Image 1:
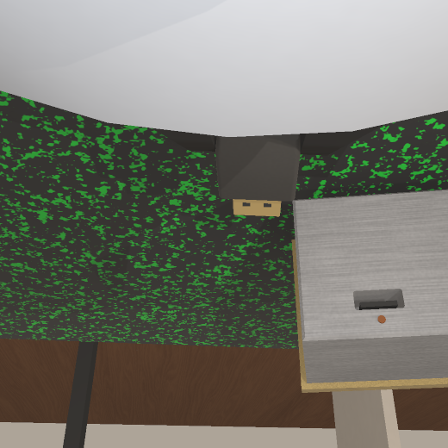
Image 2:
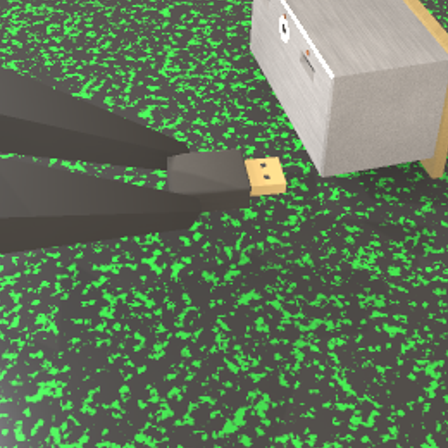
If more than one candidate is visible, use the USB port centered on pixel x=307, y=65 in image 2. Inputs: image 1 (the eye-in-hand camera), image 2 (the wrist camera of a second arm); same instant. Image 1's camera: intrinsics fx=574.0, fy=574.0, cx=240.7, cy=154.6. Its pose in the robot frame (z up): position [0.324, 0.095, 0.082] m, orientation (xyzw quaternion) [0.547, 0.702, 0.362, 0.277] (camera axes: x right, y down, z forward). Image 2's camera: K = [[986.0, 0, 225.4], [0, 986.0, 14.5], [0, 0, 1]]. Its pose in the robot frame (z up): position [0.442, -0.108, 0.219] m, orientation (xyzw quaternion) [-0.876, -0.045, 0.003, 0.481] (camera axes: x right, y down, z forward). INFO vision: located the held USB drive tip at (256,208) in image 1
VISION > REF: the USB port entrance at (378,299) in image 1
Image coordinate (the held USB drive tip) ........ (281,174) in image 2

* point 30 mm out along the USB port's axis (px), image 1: (388,247)
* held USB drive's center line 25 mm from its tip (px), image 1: (258,152)
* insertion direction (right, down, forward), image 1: [0.12, 0.58, 0.81]
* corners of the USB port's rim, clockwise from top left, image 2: (301,49), (314,70), (313,83), (299,61)
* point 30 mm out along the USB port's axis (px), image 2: (222,78)
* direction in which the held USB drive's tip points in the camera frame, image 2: [0.98, -0.06, 0.18]
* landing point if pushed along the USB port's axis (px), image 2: (334,165)
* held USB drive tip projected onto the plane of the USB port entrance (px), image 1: (263,240)
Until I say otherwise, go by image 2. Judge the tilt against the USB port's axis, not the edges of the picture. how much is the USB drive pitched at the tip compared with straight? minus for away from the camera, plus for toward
+4°
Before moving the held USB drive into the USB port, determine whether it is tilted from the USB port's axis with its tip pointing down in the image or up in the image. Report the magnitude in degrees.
down, 4°
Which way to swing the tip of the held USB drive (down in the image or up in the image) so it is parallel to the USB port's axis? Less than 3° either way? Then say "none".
up
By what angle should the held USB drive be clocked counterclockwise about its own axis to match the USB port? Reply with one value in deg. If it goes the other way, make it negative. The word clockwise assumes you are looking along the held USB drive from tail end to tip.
4
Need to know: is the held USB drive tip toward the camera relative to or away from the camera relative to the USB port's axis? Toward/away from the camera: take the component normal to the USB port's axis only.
toward
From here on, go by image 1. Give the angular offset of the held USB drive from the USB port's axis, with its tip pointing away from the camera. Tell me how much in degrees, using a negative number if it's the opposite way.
0
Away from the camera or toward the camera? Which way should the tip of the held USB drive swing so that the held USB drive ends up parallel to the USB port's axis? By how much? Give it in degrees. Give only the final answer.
0°
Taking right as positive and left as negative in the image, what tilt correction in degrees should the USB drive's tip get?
6°
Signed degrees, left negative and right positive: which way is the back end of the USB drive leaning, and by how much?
+6°
